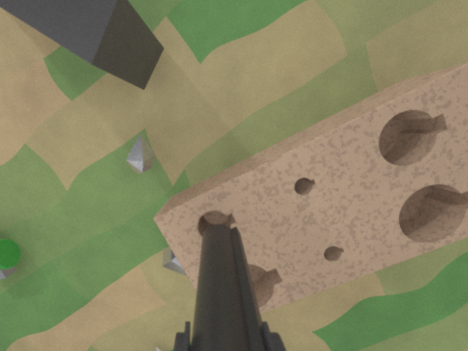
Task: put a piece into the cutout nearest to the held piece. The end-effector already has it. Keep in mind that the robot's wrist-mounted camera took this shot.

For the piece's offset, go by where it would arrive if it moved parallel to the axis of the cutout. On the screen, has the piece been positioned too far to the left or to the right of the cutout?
It has been positioned too far to the right.

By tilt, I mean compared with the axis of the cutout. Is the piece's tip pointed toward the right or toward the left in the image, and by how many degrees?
Toward the left, 3°

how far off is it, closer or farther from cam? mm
farther, 3.6 mm

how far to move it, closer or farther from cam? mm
closer, 3.6 mm

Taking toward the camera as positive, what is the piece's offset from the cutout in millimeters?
-3.6 mm
